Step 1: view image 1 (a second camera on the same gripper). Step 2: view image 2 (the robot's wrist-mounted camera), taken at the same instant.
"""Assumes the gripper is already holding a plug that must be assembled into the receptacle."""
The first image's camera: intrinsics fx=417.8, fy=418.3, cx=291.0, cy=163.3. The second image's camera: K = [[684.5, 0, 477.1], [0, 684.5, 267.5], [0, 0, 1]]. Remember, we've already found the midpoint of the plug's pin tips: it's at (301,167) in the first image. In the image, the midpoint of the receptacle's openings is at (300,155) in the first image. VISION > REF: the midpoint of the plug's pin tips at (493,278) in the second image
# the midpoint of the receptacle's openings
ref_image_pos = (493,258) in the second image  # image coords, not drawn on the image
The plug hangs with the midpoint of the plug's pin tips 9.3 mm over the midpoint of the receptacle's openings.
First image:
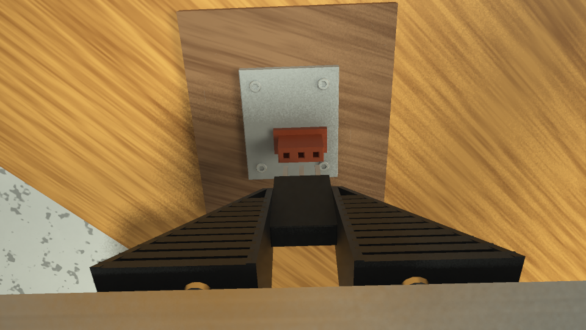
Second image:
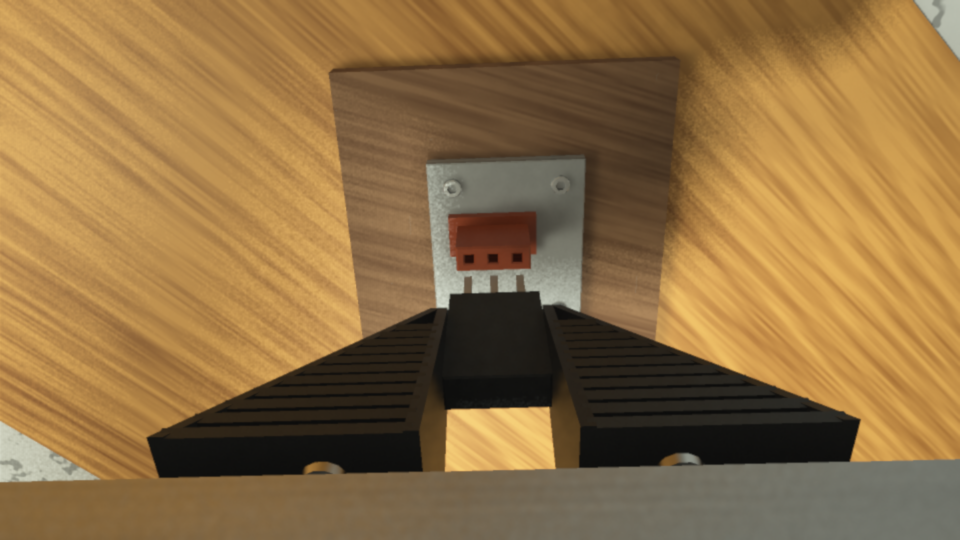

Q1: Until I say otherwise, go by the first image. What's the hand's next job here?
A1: It's lined up and straight, so slide it straight in.
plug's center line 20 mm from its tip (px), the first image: (302,199)
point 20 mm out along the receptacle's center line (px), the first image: (301,183)
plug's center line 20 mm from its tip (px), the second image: (495,331)
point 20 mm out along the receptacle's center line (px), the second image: (494,305)
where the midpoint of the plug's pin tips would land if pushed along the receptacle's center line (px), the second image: (493,259)
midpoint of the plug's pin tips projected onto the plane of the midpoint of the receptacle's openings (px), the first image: (301,155)
